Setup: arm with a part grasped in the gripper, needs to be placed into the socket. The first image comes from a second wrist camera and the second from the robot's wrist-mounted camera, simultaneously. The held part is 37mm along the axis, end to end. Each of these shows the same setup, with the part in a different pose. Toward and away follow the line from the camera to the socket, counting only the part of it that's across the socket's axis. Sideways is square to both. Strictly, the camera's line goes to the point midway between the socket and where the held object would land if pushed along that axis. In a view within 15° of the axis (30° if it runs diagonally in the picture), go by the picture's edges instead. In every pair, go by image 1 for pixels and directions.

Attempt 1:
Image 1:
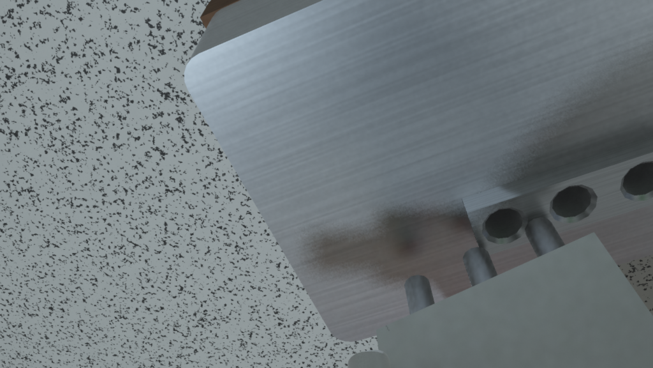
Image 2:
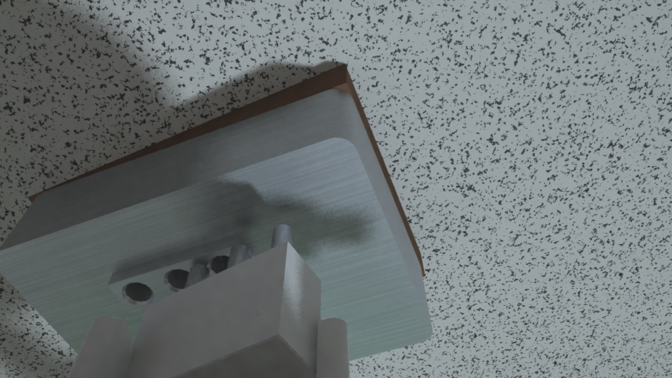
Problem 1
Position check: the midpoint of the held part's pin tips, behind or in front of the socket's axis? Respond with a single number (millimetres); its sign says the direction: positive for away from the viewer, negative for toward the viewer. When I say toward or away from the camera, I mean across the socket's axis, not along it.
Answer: 1.5
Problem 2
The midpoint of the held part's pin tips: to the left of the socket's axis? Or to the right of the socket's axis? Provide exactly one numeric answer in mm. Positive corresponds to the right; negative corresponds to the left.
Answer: -18.9
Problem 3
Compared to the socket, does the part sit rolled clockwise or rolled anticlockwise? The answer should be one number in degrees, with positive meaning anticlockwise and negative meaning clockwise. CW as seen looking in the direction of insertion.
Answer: 9
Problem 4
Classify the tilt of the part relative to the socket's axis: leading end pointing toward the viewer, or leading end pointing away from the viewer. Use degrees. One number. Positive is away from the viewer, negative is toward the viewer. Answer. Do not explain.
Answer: 1
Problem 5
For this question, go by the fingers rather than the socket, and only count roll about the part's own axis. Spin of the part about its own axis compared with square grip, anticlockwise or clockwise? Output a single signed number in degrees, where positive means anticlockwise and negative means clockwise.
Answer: 31
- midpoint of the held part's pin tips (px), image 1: x=475, y=257
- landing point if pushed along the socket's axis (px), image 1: x=474, y=253

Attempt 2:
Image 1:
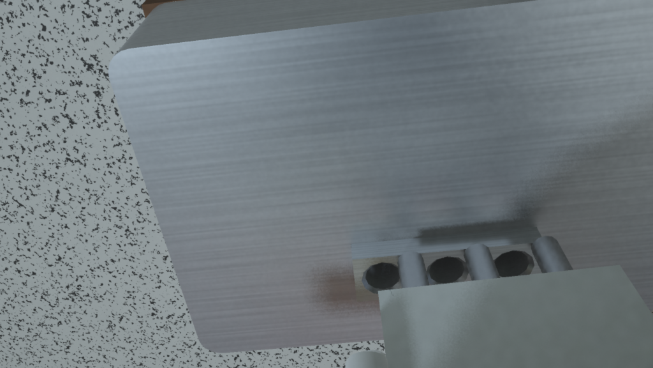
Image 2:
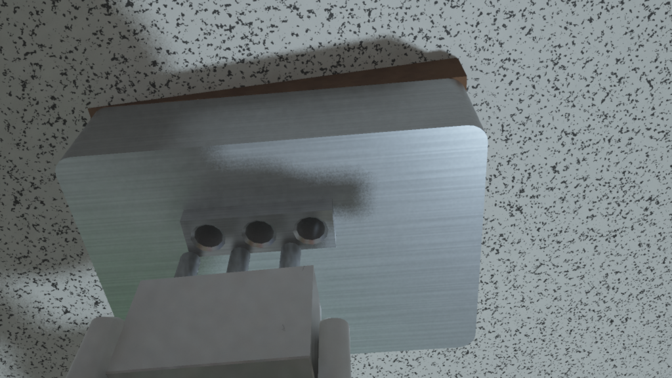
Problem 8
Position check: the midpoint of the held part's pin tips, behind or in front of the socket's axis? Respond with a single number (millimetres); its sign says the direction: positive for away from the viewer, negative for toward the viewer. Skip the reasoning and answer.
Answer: -3.6
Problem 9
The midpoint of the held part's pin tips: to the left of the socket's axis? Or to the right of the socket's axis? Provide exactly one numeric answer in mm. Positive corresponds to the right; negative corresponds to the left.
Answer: 6.1
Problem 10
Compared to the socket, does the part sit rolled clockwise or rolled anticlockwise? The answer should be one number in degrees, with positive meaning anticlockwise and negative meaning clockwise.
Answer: 2
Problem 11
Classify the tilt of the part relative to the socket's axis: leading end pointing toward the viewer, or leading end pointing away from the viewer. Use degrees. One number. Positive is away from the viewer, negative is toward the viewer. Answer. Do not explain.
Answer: 0
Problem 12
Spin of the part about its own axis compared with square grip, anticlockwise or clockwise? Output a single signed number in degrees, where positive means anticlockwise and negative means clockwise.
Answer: 7
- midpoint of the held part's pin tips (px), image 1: x=476, y=253
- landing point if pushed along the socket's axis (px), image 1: x=475, y=250

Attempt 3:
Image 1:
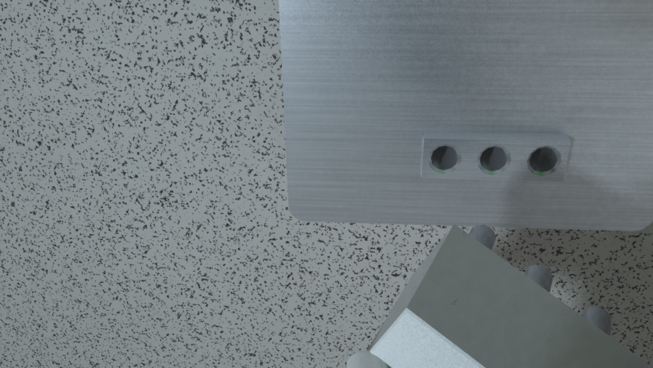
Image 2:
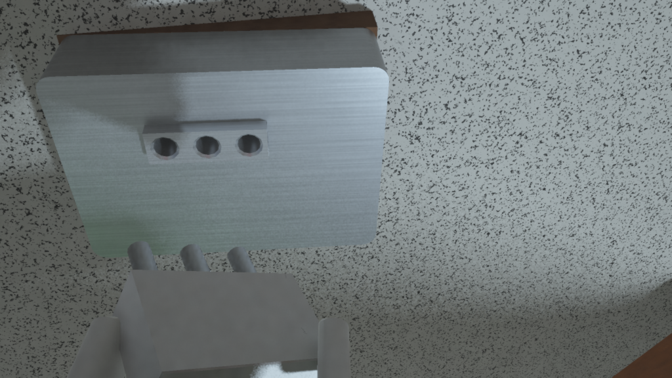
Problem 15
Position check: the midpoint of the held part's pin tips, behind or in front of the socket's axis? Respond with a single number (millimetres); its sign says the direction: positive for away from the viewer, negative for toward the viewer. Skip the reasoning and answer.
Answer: 2.5
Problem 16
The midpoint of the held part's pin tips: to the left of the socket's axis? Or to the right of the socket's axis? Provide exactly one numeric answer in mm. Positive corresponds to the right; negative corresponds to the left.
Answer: -1.1
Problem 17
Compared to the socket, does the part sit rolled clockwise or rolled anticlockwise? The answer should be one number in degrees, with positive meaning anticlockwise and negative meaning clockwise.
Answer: -28
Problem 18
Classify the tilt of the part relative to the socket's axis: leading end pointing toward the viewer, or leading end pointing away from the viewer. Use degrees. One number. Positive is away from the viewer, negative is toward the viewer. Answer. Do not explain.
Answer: 11
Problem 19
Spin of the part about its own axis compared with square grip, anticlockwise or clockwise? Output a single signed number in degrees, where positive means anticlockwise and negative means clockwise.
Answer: -29
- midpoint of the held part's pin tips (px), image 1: x=538, y=276
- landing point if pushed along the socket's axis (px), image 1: x=493, y=170
